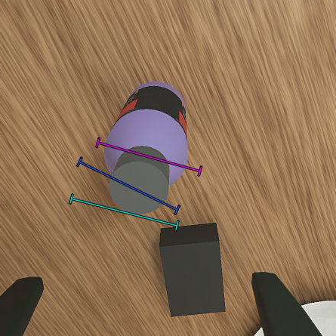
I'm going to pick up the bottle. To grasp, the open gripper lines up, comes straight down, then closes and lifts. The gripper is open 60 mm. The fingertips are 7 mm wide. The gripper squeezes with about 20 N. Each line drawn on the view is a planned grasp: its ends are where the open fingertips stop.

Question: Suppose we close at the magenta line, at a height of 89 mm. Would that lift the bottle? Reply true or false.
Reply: true
